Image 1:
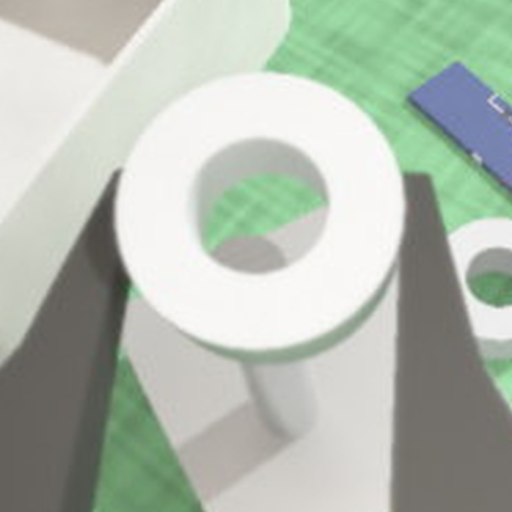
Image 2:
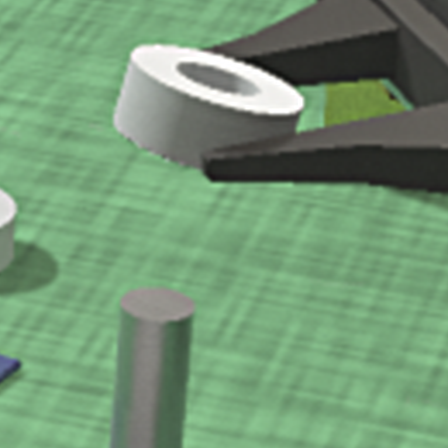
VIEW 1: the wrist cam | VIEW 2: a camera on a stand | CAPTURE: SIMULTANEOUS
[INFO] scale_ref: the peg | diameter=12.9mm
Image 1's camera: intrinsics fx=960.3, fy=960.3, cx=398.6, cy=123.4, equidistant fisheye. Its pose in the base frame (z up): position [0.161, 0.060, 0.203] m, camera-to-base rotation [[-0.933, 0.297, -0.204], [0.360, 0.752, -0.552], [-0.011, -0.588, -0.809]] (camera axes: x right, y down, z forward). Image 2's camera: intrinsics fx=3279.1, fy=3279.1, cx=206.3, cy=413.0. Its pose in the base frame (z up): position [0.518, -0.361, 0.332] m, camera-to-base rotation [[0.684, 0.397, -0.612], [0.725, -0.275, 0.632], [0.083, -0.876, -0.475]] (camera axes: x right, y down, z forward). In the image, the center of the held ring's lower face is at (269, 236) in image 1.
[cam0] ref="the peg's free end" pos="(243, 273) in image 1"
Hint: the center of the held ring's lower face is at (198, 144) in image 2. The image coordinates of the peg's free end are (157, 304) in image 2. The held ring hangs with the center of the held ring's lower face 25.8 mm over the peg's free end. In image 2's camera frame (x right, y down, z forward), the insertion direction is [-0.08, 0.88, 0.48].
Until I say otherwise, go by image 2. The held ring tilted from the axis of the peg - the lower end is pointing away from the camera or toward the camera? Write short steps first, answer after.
If it were straight, the held ring would be seen about 66° from end-on
It's seen about 74° from end-on
Its back end leans 74 - 66 = 8° away from the camera, so its lower end points toward the camera
So: Toward
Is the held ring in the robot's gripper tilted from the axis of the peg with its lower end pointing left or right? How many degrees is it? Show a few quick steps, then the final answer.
Lower end at (198, 144)
10 mm back along its center line: (214, 90)
If it were straight, that would be at (203, 90)
The difference has a component of 11.6 px right
At about 5.91 px/mm, that's 11.6 / 5.91 = 2.0 mm
Its back end leans asin(2.0 / 10) = 12° that way, so its lower end points left
So: 12° left
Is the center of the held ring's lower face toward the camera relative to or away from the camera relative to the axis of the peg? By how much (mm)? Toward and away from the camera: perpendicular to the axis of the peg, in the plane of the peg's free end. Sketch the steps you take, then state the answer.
Image 2: lower end at (198, 144), peg at (157, 304)
Image 1: lower end at (269, 236), peg at (243, 273)
Let g be the gap along the axis, d the offset away from image 2's camera, and s the offset to the right in image 2
s ≈ 4.5 mm
In image 2 it looks 27.6 mm out along the axis: 0.89 g + 0.45 d = 27.6
In image 1 it looks 3.2 mm out along the axis: 0.48 g - 0.62 d - 0.62 s = 3.2
Solving: g = 25.8 mm, d = 10.3 mm
So: 10.3 mm away
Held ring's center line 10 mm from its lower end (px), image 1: (259, 210)
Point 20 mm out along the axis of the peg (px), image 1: (220, 201)
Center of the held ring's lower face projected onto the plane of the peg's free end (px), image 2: (186, 280)
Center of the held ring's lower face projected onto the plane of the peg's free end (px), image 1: (292, 326)
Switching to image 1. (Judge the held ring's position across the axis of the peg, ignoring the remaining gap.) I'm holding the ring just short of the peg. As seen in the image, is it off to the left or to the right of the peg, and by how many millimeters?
To the right, 4.5 mm
